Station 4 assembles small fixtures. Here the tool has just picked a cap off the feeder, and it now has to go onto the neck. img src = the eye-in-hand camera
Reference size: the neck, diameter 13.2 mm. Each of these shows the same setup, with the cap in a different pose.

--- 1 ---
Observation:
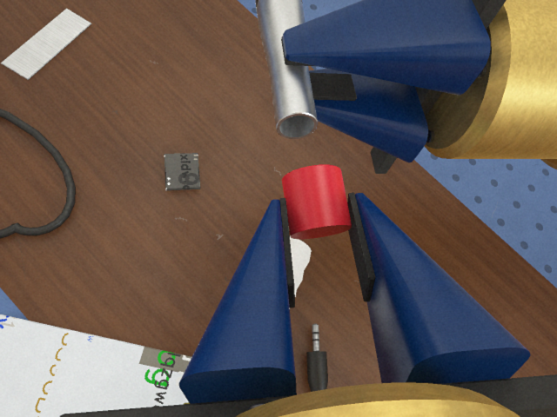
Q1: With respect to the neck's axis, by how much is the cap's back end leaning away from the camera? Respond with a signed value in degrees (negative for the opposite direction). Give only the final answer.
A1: 14
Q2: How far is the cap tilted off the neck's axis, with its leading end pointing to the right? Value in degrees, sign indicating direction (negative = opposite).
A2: -1

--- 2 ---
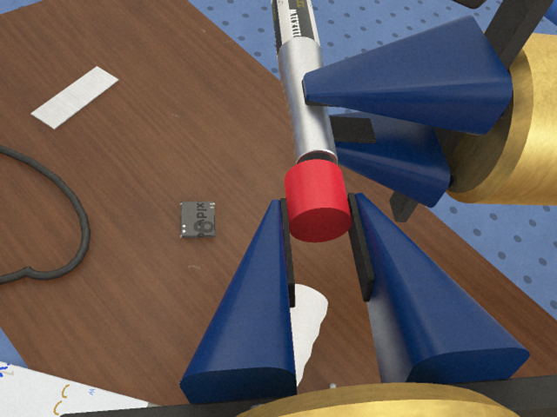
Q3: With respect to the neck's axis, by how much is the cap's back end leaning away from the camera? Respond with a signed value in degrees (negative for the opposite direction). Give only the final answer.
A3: 0
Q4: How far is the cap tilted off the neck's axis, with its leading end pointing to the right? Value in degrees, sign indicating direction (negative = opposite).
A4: 0

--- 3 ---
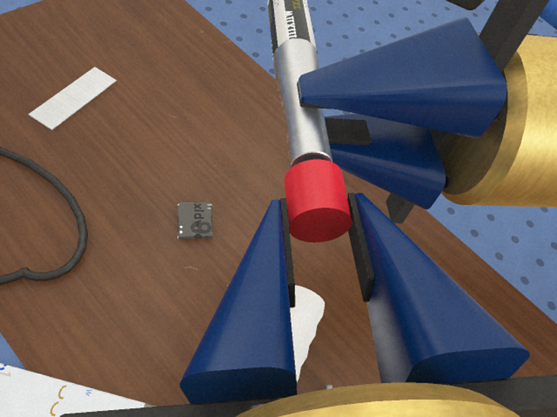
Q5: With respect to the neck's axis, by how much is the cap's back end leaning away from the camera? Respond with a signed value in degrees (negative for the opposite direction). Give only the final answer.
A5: 0
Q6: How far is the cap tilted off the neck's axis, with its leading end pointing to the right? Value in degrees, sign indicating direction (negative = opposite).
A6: 0

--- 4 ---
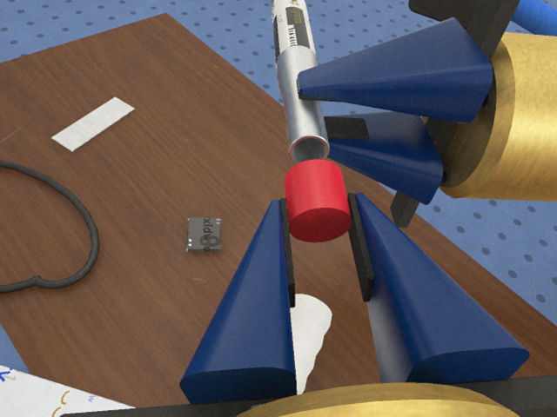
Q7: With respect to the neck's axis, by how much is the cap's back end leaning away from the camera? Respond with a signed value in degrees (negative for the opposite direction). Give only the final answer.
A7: 7
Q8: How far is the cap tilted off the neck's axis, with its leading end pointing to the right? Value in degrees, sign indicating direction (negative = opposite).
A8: 0

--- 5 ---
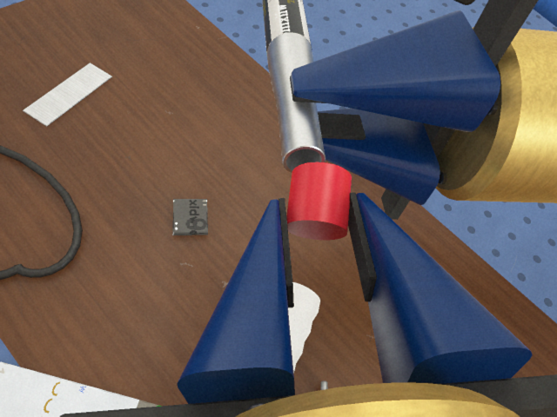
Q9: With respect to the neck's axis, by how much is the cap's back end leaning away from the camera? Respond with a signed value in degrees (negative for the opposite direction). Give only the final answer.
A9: 14
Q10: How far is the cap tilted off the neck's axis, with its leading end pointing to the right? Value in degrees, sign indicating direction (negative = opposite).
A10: 13

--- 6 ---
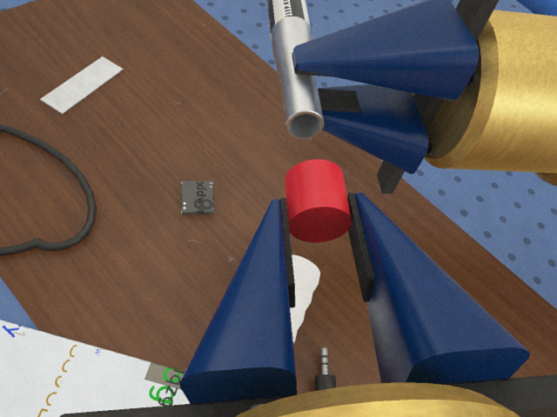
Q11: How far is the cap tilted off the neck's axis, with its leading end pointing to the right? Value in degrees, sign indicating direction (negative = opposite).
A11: 1

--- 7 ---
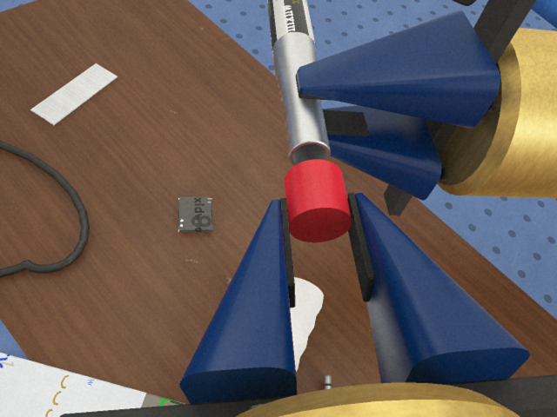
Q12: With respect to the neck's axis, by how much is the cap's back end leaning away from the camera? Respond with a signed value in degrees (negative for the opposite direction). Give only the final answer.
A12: 0
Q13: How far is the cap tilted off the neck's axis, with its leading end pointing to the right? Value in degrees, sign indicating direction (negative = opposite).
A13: 0

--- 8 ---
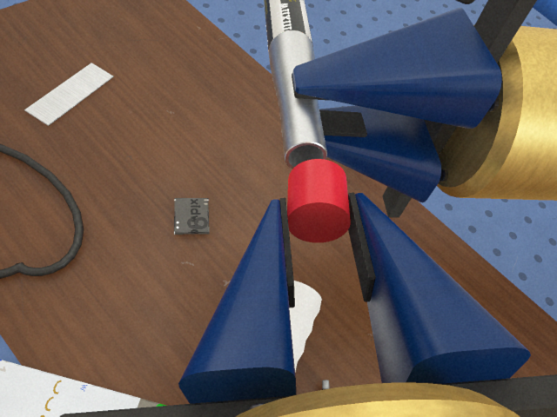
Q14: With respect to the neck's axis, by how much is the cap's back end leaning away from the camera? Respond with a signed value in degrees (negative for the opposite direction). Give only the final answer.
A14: -7
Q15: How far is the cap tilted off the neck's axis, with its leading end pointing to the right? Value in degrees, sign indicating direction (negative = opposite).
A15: 5
